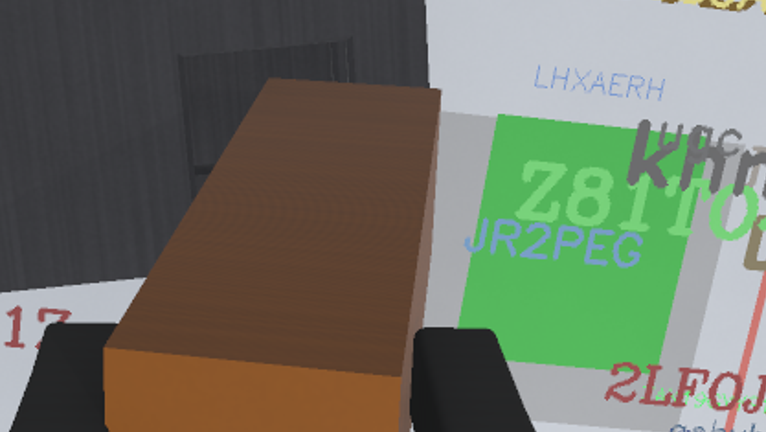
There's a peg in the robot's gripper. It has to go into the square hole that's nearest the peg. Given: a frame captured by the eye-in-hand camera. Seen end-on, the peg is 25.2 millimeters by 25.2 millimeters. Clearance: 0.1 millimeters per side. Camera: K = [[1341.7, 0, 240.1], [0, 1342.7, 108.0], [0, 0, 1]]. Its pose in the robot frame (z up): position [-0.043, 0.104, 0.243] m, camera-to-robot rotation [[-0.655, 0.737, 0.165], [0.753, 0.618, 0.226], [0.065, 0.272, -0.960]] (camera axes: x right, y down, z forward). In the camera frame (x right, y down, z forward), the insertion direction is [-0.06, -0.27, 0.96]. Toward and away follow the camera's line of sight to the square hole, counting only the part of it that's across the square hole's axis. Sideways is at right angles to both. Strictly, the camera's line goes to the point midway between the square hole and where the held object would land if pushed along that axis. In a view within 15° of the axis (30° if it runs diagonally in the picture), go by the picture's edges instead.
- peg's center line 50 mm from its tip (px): [306, 307]
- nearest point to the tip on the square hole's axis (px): [279, 155]
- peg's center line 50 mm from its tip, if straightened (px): [414, 304]
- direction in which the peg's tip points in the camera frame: [0.18, -0.28, 0.94]
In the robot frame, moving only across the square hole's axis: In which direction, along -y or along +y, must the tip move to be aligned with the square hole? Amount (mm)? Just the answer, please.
-y, 9.2 mm
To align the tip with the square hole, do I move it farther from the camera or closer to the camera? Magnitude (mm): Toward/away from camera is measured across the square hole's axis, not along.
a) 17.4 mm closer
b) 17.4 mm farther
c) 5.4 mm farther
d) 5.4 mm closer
d
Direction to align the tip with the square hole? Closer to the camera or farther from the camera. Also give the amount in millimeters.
closer, 5.4 mm
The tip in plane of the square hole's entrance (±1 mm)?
no
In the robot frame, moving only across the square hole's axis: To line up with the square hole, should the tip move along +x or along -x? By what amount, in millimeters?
+x, 5.6 mm
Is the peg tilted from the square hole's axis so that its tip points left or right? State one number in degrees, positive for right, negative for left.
13
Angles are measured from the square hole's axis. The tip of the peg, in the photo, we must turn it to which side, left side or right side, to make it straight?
left
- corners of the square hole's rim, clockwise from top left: [183, 58], [347, 42], [356, 196], [198, 212]
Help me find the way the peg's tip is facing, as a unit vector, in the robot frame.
[-0.17, 0.17, -0.97]
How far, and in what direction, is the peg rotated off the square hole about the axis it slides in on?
6 degrees clockwise
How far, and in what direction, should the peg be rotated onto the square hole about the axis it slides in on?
6 degrees counterclockwise
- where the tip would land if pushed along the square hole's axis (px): [338, 138]
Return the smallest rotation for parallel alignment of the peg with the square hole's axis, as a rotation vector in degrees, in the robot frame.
[-10, -10, 0]
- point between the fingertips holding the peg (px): [269, 370]
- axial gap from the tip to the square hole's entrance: 13.6 mm
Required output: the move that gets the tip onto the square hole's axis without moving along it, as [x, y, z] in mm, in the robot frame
[5.6, -9.2, 0.0]
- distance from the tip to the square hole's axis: 10.7 mm
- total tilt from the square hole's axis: 14 degrees
